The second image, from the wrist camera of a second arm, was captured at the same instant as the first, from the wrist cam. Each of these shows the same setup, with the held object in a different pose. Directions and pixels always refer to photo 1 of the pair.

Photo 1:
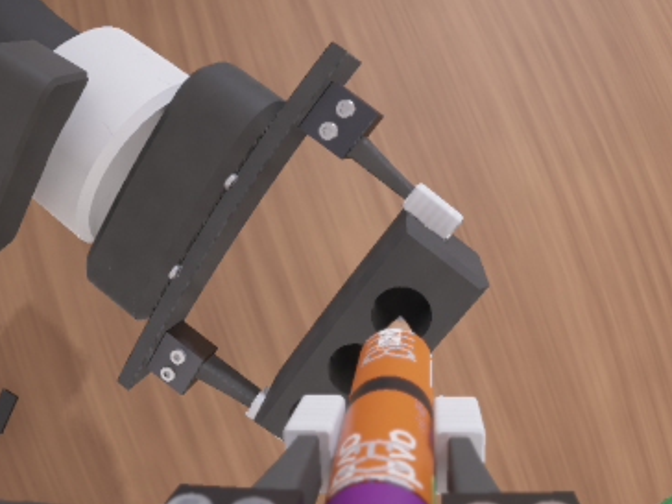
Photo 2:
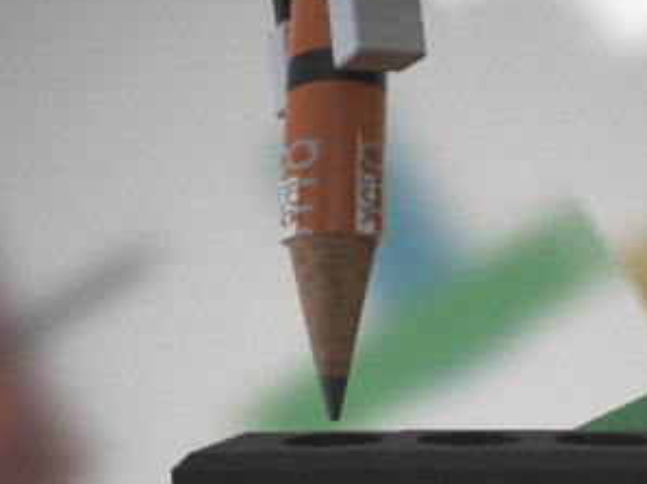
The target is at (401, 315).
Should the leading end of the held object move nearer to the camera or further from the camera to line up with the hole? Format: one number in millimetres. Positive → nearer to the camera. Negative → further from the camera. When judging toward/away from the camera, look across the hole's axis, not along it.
0

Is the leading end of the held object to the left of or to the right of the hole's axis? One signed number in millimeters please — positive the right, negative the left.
0

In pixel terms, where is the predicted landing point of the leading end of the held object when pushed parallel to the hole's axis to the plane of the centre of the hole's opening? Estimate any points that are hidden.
(400, 315)

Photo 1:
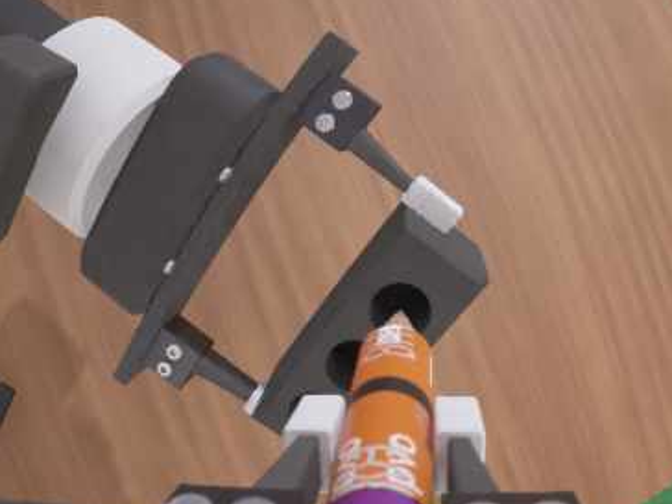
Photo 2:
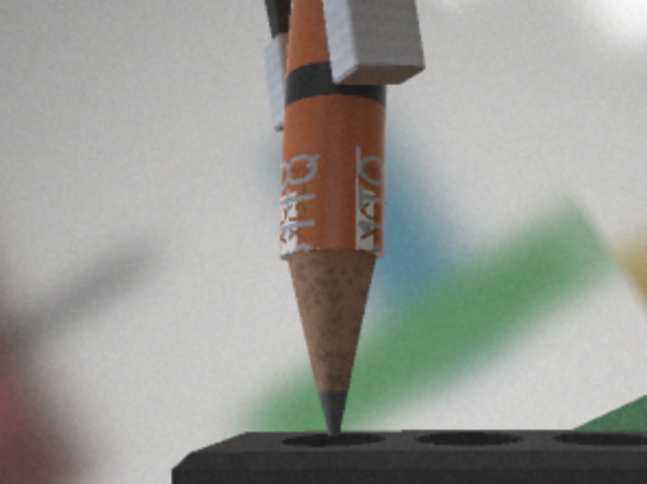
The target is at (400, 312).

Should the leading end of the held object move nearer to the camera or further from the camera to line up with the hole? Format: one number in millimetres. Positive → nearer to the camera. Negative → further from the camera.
0

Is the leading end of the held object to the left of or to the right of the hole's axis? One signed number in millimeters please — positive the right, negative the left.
0

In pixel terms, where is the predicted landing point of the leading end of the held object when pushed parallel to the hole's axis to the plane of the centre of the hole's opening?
(400, 312)

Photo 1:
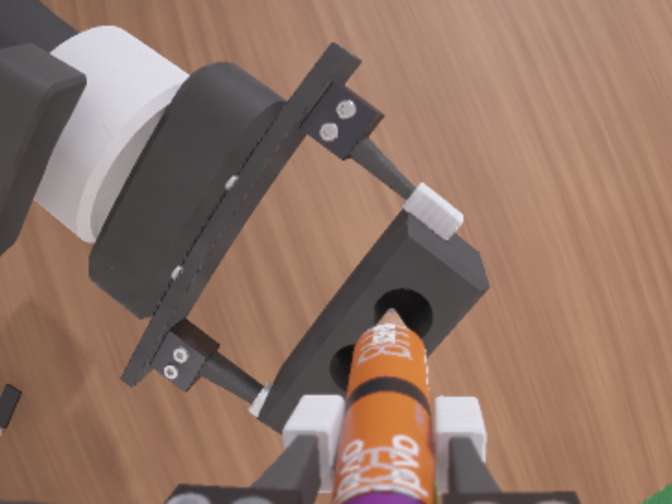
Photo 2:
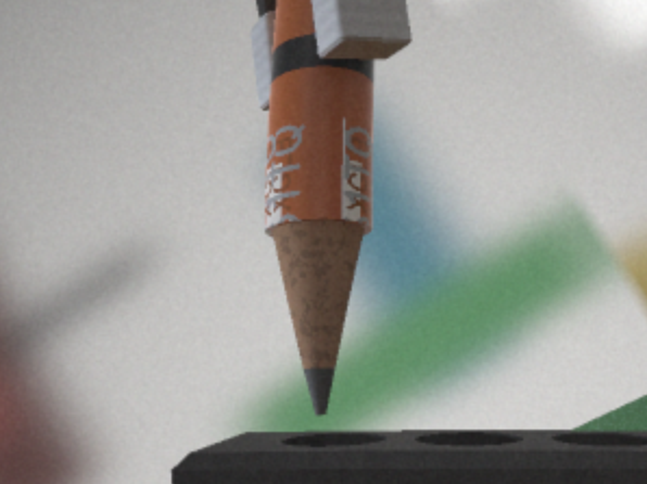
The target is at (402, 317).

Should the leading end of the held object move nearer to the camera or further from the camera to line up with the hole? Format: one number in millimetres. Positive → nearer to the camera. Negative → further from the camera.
-3

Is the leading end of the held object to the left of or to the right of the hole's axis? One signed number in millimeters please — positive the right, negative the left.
-3

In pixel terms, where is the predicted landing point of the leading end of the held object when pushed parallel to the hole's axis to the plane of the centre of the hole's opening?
(392, 305)

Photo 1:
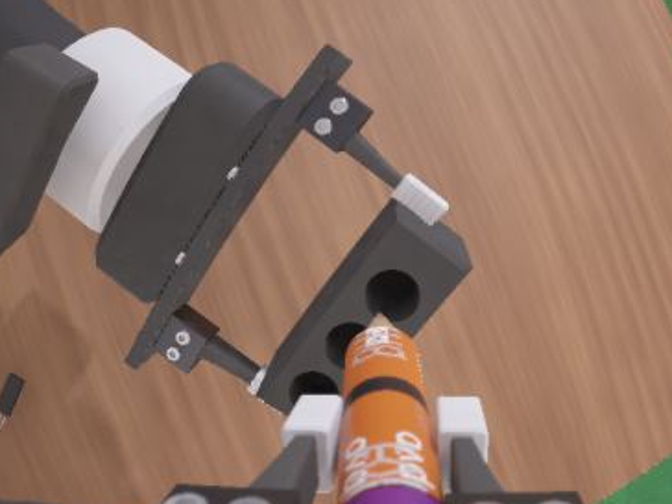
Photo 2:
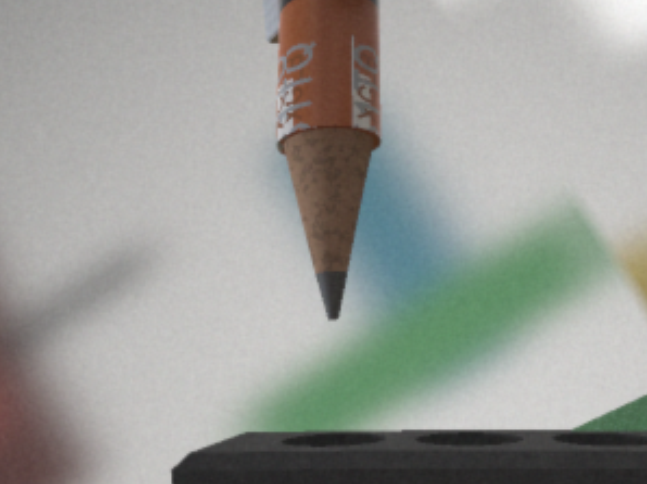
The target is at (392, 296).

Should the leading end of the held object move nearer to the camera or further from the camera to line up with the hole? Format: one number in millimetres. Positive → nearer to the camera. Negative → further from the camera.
-1

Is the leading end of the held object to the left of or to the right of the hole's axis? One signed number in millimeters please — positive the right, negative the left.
-3

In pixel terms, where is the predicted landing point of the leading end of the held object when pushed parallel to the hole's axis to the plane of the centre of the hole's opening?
(382, 292)

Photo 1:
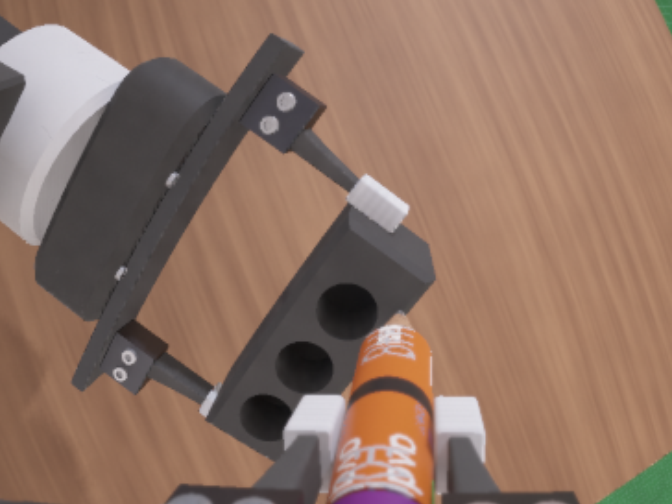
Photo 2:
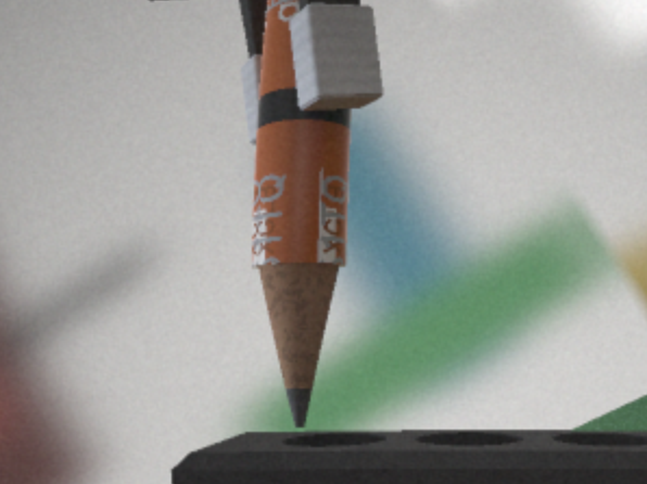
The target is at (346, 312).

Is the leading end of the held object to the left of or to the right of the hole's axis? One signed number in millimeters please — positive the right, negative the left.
+15

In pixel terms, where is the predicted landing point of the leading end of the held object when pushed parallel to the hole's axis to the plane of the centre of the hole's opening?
(400, 311)
